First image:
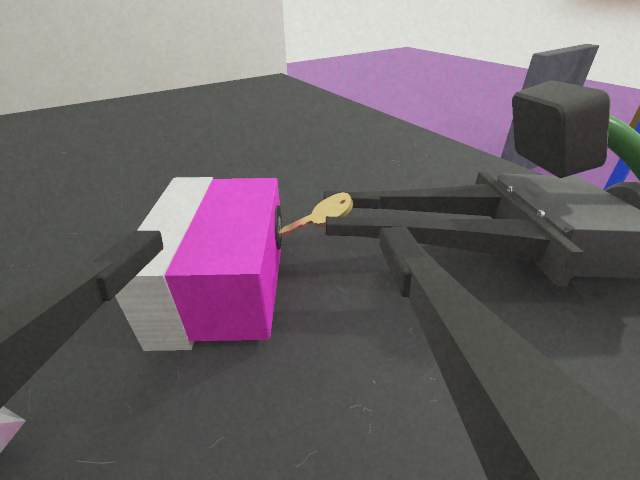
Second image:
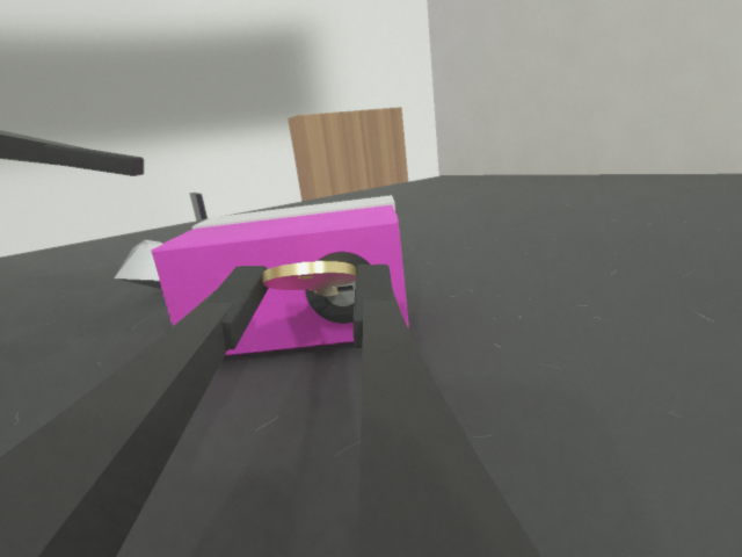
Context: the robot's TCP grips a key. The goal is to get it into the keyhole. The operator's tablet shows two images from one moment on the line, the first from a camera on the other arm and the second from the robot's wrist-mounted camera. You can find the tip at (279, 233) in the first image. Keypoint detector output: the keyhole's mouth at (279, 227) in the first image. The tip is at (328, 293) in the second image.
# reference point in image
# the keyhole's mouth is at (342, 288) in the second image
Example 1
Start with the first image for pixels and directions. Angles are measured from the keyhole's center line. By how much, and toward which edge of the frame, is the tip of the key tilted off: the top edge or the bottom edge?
23° toward the bottom edge
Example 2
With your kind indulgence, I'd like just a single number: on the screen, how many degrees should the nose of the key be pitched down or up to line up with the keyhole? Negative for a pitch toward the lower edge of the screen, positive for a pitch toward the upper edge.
+23°
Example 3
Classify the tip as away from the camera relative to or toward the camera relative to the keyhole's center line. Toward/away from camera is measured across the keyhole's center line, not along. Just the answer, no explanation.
toward
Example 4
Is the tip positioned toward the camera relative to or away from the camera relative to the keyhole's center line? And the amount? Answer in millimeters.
toward, 3.9 mm
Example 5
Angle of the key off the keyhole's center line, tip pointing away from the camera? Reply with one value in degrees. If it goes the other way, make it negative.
16
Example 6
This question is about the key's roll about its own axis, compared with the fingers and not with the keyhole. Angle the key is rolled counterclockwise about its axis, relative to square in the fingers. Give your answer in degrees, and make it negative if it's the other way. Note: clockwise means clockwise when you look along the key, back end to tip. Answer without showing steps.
5
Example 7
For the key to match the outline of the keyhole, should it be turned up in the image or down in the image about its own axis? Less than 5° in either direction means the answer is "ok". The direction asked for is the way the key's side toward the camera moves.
ok
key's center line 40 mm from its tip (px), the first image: (337, 206)
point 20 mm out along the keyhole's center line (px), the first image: (311, 226)
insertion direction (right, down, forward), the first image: [-1.00, 0.02, 0.00]
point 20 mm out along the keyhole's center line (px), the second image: (338, 309)
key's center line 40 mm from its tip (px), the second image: (308, 274)
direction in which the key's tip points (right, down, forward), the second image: [0.04, 0.17, 0.99]
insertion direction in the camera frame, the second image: [0.00, -0.30, 0.95]
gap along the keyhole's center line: 0.5 mm
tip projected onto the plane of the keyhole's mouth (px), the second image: (328, 293)
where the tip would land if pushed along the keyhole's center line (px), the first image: (279, 233)
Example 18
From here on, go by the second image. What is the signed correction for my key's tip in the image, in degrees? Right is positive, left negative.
-9°
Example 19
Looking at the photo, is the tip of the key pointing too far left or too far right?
It's pointing too far right.
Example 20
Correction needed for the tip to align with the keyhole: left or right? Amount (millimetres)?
right, 4.7 mm
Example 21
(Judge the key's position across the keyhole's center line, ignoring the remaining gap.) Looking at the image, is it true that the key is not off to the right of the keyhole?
Yes
